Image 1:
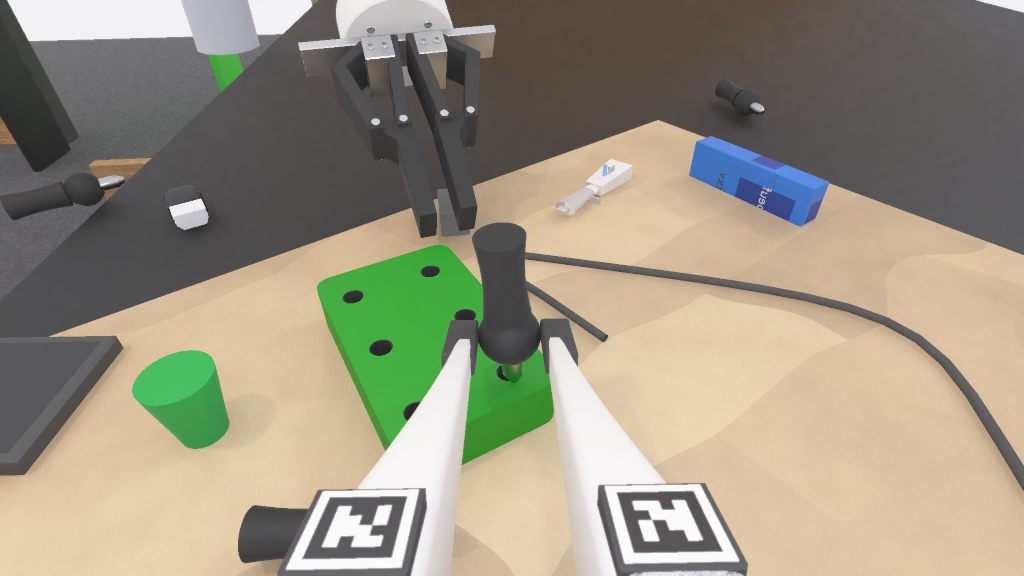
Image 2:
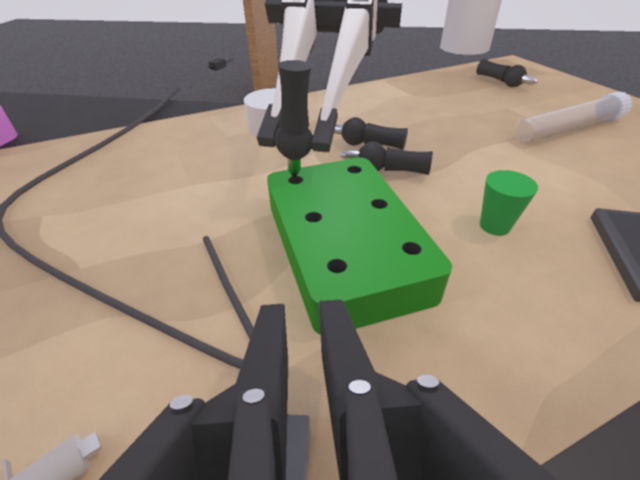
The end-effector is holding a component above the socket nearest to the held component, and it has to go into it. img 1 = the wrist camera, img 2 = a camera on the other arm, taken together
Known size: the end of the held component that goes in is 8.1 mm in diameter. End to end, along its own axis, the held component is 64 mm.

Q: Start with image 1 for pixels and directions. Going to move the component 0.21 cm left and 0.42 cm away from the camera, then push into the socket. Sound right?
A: No. Swing the component's back end 4° right, pivoting on its tip. Then make that move, and slide it straight in.
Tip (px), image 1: [514, 379]
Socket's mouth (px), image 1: [508, 371]
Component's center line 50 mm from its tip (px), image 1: [503, 274]
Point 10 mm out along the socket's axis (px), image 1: [508, 353]
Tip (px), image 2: [294, 175]
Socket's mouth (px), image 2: [295, 180]
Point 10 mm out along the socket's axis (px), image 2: [294, 165]
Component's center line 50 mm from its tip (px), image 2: [294, 93]
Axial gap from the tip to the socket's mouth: 0.03 cm
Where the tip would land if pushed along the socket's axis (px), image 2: [294, 176]
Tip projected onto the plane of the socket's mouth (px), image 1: [514, 379]
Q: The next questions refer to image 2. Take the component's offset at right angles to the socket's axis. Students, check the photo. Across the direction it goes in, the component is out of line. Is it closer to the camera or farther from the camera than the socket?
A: Farther
